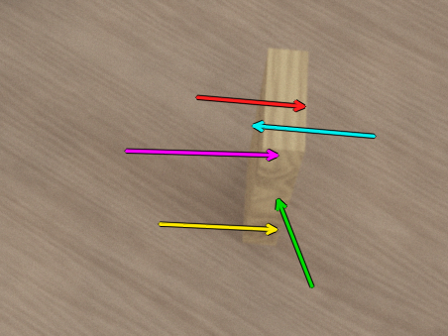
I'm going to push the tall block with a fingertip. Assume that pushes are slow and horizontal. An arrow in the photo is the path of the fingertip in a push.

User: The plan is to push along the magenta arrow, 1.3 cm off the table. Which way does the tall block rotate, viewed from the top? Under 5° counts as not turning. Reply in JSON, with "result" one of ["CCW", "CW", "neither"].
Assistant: {"result": "CW"}
